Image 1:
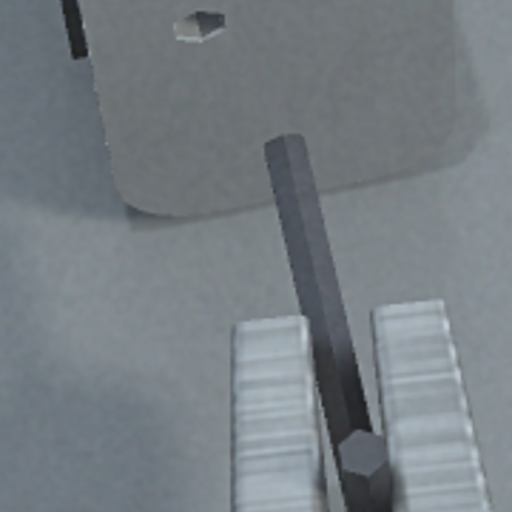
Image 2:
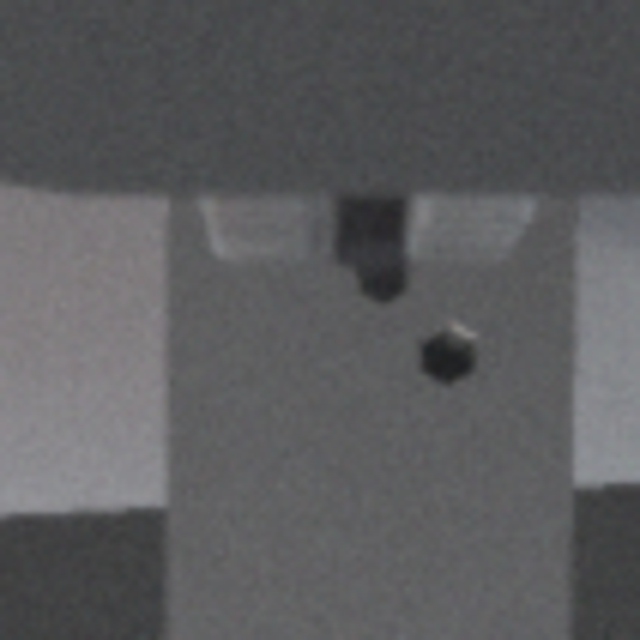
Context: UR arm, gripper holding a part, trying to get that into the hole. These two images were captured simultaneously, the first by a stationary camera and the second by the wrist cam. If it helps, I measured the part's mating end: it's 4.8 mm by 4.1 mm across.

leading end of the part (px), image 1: (284, 144)
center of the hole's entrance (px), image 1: (199, 26)
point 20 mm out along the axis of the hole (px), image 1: (237, 194)
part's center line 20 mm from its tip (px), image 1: (324, 321)
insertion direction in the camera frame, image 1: [-0.22, -0.82, 0.52]
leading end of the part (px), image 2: (384, 278)
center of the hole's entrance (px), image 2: (449, 354)
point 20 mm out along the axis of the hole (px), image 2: (454, 278)
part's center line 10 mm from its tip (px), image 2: (381, 228)
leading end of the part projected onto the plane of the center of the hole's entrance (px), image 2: (387, 332)
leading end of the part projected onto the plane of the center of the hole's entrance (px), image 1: (256, 26)
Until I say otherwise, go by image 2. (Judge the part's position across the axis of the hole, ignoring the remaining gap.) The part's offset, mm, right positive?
-6 mm
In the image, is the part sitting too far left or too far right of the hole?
Left
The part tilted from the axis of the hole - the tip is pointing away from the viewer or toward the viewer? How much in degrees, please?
2° toward
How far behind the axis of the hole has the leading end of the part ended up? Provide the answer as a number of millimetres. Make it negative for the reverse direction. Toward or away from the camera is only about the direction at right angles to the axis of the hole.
2
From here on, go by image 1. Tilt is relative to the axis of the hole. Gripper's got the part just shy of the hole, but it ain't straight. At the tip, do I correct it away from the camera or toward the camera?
Away
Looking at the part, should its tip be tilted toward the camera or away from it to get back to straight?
away
